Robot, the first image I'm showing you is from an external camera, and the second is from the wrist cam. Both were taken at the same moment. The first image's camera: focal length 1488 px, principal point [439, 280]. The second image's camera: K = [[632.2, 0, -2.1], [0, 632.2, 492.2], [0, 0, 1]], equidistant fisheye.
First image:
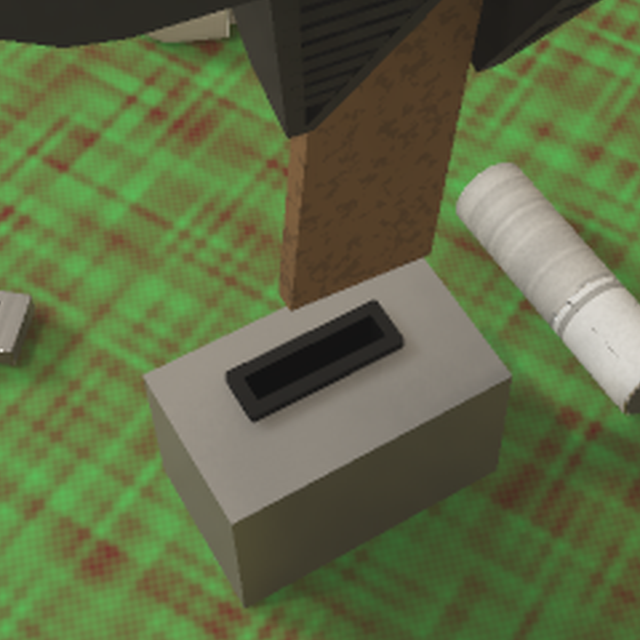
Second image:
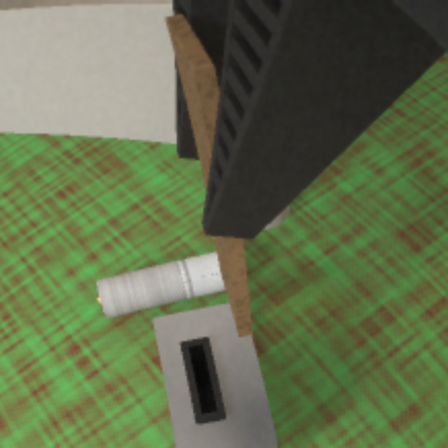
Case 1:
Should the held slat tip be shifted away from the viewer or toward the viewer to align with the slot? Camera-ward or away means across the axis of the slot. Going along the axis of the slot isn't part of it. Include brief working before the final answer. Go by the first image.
The first image: leading end at [355, 274], slot at [315, 356]
The second image: leading end at [236, 302], slot at [202, 378]
Let g be the gap along the axis, d the offset away from the first image's camera, and s the offset to the right in the first image
s ≈ 5.8 mm
In the first image it looks 10.1 mm out along the axis: 0.53 g + 0.85 d - 0.02 s = 10.1
In the second image it looks 11.2 mm across the axis (right is positive): -0.89 d + 0.45 s = 11.2
Solving: g = 34.8 mm, d = -9.7 mm
So: Away
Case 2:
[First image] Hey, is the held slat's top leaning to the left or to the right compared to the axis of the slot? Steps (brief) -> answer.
Leading end at [355, 274]
30 mm back along its center line: [380, 106]
If it were straight, that would be at [355, 118]
The difference has a component of 25.4 px to the right
At about 9.05 px/mm, that's 25.4 / 9.05 = 2.8 mm
Its top leans asin(2.8 / 30) = 5° that way, so its leading end points to the left
So: Right
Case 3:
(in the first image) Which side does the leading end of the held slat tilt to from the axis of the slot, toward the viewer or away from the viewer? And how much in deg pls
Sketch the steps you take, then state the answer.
If it were straight, the held slat would be seen about 35° from end-on
It's seen about 39° from end-on
Its top leans 39 - 35 = 4° away from the viewer, so its leading end points toward the viewer
So: 4 degrees toward
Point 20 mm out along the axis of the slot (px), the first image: [312, 280]
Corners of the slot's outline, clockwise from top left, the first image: [243, 377], [370, 314], [386, 336], [257, 400]
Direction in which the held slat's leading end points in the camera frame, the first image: [-0.13, 0.62, 0.77]
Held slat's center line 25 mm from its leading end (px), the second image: [225, 226]
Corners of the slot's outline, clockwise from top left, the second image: [188, 346], [203, 344], [217, 411], [201, 414]
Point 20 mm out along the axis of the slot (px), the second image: [196, 343]
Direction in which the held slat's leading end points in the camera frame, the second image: [0.38, 0.38, 0.84]
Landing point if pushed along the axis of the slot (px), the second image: [240, 369]
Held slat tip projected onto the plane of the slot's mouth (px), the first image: [355, 411]
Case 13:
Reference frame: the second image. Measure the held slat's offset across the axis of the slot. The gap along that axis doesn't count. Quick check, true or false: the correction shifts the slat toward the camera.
True
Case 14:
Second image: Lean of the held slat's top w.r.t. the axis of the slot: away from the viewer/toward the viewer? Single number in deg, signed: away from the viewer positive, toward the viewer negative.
+6
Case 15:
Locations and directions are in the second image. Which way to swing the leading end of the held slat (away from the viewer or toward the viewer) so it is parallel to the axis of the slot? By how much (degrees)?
6 degrees away
